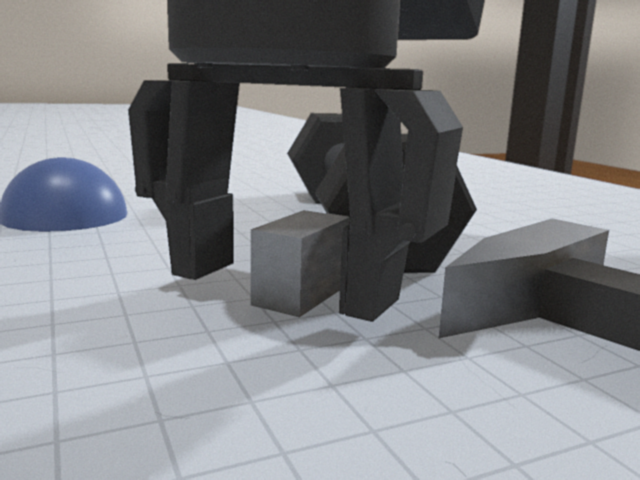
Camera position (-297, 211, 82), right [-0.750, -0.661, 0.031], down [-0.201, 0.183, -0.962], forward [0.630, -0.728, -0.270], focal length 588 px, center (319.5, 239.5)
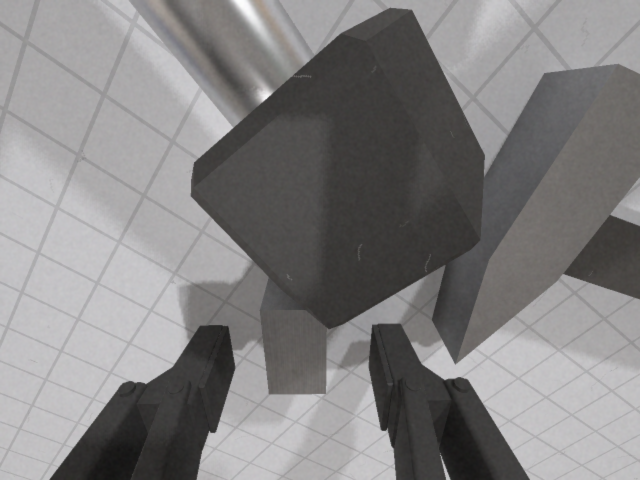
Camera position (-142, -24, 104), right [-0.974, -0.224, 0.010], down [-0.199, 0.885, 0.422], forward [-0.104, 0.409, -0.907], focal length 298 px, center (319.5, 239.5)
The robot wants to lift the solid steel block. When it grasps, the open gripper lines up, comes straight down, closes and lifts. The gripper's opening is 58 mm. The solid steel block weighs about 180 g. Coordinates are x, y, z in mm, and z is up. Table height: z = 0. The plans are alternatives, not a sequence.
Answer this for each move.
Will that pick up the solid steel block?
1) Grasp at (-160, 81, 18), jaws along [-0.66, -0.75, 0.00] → No.
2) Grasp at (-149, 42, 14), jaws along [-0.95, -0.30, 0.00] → Yes.
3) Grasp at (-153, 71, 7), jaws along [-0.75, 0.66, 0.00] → No.
